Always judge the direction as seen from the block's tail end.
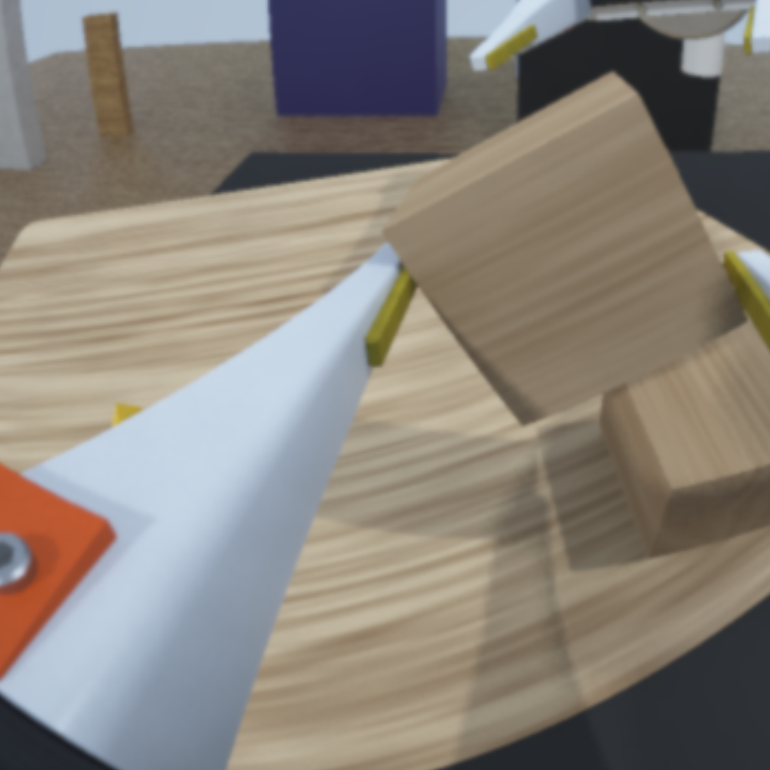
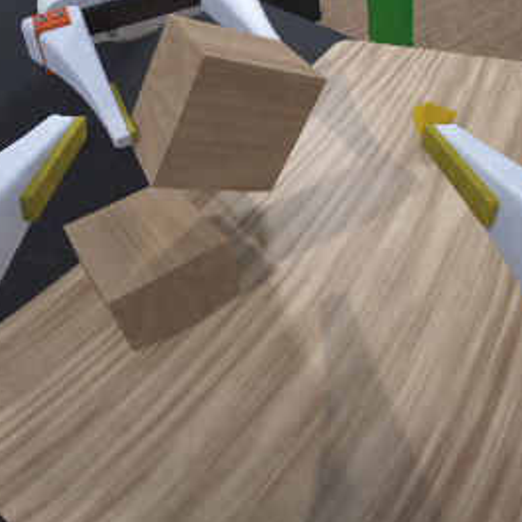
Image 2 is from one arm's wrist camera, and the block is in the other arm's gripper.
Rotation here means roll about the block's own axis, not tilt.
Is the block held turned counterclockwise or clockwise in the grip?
counterclockwise
